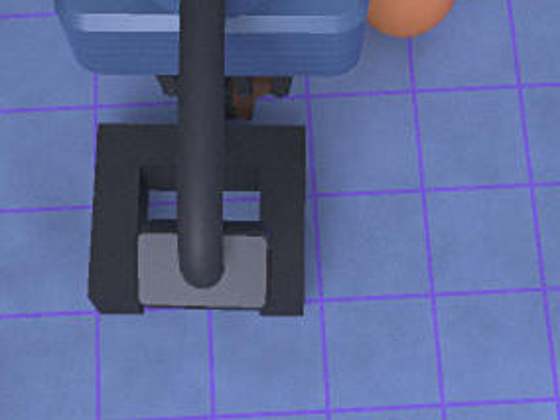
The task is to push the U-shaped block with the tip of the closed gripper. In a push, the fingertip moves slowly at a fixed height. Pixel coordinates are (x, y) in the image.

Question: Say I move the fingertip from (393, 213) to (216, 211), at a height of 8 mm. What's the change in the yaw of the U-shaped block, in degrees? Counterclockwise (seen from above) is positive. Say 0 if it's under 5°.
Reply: 0
